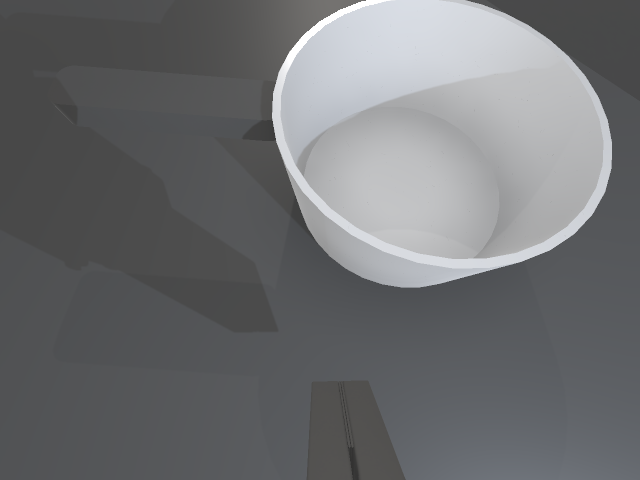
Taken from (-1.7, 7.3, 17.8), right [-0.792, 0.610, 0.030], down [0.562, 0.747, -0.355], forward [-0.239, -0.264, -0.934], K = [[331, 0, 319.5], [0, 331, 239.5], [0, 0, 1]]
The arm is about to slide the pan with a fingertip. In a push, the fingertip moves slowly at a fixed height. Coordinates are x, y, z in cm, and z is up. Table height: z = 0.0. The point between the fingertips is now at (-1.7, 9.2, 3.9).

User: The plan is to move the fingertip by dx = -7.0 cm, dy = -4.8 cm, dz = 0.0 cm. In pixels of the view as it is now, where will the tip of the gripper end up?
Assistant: (392, 215)

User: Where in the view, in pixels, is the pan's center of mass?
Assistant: (402, 162)

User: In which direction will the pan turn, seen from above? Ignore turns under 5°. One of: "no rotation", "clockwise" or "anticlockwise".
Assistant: no rotation
